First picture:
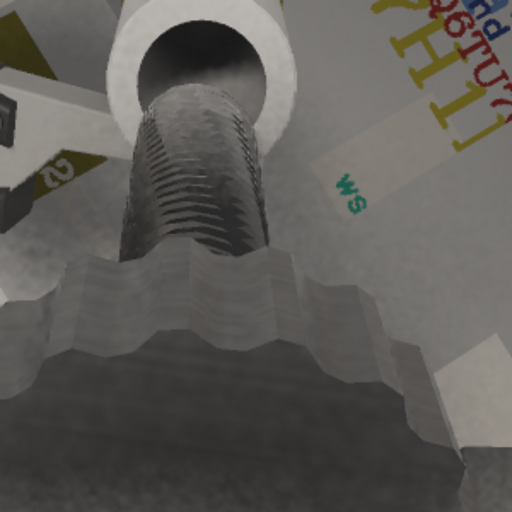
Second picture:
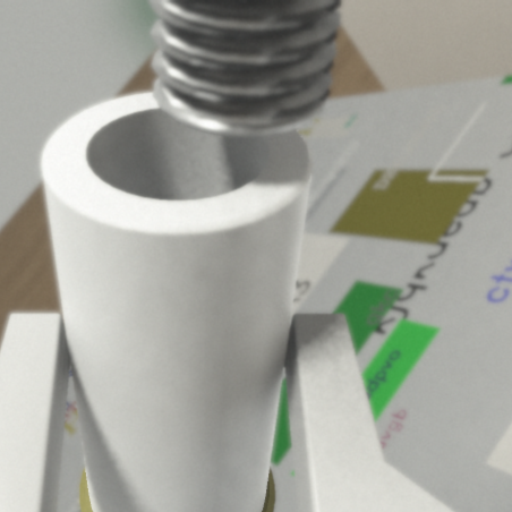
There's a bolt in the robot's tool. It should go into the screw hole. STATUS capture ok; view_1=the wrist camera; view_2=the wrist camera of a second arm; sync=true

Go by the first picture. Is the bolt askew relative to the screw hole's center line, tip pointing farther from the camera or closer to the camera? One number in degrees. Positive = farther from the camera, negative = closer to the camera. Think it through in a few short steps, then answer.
If it were straight, the bolt would be seen about 19° from end-on
It's seen about 19° from end-on
Its tail end leans 19 - 19 = 0°
Answer: 0
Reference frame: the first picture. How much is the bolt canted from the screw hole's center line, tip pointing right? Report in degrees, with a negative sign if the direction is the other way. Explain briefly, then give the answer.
Tip at [195, 142]
50 mm back along its center line: [195, 319]
If it were straight, that would be at [192, 320]
The difference has a component of 2.1 px right
At about 10.65 px/mm, that's 2.1 / 10.65 = 0.2 mm
Its tail end leans asin(0.2 / 50) = 0° that way
Answer: 0
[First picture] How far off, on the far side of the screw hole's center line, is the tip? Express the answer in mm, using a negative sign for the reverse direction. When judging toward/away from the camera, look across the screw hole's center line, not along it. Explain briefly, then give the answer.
The first picture: tip at [195, 142], screw hole at [201, 88]
The second picture: tip at [240, 97], screw hole at [177, 149]
Let g be the gap along the axis, d the offset away from the first picture's camera, and s the offset to the right in the first picture
s ≈ -0.7 mm
In the first picture it looks 6.8 mm out along the axis: 0.28 g + 0.96 d + 0.01 s = 6.8
In the second picture it looks 4.6 mm out along the axis: 0.87 g + 0.08 d + 0.49 s = 4.6
Solving: g = 5.2 mm, d = 5.6 mm
Answer: 5.6
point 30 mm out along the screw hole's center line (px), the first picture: [201, 168]
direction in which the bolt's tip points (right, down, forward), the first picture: [-0.02, -0.57, 0.82]
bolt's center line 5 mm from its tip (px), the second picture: [244, 41]
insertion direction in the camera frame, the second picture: [0.00, 0.74, 0.67]
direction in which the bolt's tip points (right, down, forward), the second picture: [0.00, 0.74, 0.67]
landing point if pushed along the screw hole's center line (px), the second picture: [237, 148]
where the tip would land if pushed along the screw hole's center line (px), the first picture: [196, 130]
